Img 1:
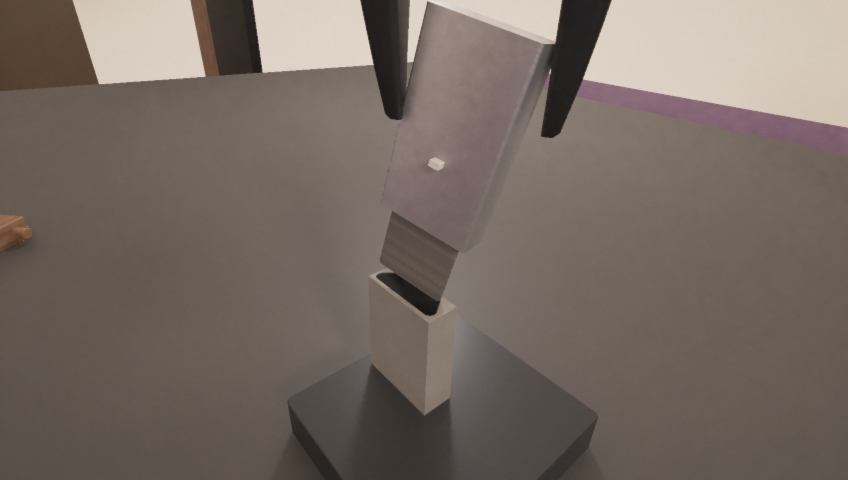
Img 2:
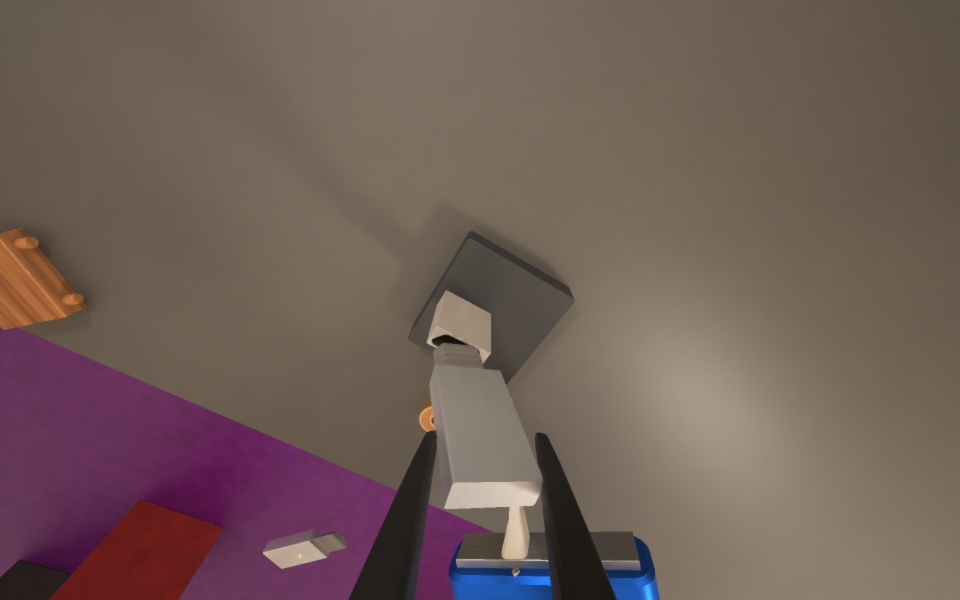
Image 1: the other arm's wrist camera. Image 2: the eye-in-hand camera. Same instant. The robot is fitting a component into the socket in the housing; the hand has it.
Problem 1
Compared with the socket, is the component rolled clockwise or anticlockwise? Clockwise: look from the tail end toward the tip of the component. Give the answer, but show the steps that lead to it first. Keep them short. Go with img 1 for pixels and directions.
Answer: Across its tip, its midline runs from (386, 260) to (441, 297)
Matched to the socket, that would run from (392, 257) to (435, 300)
So it's rolled about 15° anticlockwise
=> Anticlockwise

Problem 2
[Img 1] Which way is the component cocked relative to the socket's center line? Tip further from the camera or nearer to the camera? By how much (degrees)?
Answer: Further, 5°

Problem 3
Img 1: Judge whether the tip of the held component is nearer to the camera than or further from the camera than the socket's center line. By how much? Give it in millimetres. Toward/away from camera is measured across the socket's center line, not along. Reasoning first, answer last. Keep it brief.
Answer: Img 1: tip at (412, 278), socket at (410, 290)
Img 2: tip at (457, 348), socket at (458, 348)
Let g be the gap along the axis, d the offset away from img 1's camera, and s the offset to the right in img 1
s ≈ 0.7 mm
In img 1 it looks 4.0 mm out along the axis: 0.81 g + 0.58 d = 4.0
In img 2 it looks 0.2 mm out along the axis: 0.59 g - 0.72 d - 0.37 s = 0.2
Solving: g = 3.4 mm, d = 2.1 mm
=> Further, 2.1 mm

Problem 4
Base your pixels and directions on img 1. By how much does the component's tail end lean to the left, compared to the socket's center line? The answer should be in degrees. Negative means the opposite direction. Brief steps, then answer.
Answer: Tip at (412, 278)
50 mm back along its center line: (453, 147)
If it were straight, that would be at (415, 137)
The difference has a component of 37.9 px to the right
At about 3.44 px/mm, that's 37.9 / 3.44 = 11.0 mm
Its tail end leans asin(11.0 / 50) = 13° that way, so its tip points to the left
=> -13

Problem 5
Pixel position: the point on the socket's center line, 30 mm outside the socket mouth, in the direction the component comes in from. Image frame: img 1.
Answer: (412, 212)

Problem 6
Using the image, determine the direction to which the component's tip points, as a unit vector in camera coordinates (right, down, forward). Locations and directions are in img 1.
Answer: [-0.25, 0.80, 0.54]

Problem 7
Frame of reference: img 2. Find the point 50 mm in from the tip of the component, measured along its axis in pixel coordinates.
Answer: (476, 419)

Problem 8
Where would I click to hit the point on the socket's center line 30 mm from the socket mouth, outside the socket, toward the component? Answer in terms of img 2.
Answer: (453, 386)

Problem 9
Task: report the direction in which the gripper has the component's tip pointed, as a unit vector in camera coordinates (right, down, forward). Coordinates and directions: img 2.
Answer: [-0.22, -0.44, 0.87]

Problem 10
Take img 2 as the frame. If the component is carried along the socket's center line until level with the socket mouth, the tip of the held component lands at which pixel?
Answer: (458, 345)

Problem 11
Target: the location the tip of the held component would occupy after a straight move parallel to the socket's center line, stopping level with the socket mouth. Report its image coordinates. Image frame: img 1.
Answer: (412, 286)
